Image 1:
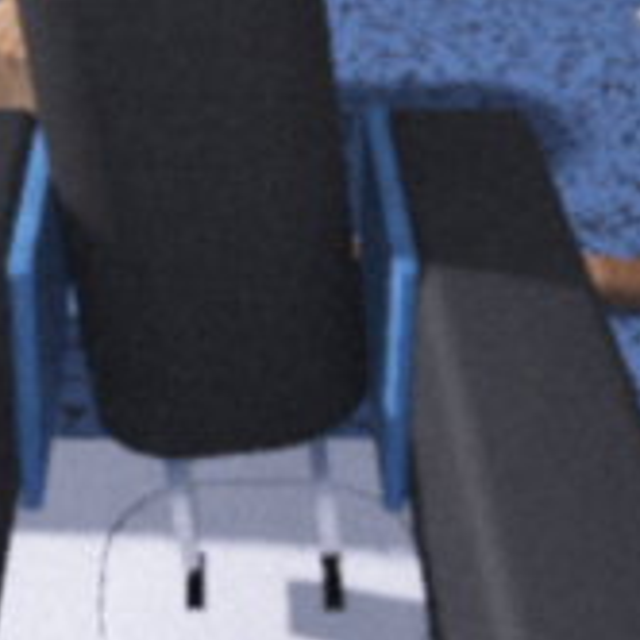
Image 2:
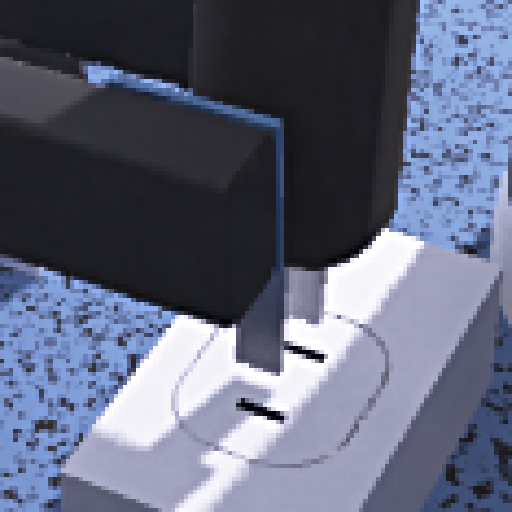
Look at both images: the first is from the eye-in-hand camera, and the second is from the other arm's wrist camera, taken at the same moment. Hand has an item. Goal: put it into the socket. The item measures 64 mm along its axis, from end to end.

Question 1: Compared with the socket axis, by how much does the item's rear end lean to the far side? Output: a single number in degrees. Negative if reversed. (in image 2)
7
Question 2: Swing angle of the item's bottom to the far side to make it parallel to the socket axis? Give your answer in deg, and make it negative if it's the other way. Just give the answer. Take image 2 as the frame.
7
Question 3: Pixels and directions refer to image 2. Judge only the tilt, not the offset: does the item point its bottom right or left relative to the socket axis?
Left
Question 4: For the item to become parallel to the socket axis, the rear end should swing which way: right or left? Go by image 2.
Left
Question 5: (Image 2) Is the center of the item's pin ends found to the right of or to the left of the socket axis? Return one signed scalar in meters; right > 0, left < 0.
-0.0005
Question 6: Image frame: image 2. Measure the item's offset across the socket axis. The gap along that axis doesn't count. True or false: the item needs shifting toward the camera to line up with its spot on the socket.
True
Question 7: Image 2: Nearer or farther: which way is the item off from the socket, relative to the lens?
Farther
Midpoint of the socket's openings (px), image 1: (264, 581)
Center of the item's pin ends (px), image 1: (260, 536)
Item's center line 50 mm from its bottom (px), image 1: (184, 53)
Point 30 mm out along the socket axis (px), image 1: (268, 311)
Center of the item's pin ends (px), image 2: (279, 343)
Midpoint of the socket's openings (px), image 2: (282, 380)
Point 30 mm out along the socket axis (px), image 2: (285, 201)
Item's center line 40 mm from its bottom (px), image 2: (301, 70)
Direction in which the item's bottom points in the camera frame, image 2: [-0.02, 0.87, 0.49]
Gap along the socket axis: 0.0060 m
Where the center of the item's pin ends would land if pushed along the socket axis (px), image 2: (278, 377)
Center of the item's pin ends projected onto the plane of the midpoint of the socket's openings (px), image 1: (260, 587)
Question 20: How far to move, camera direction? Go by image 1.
0.7 mm away from the camera.
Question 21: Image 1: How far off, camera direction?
0.7 mm too close to the camera.
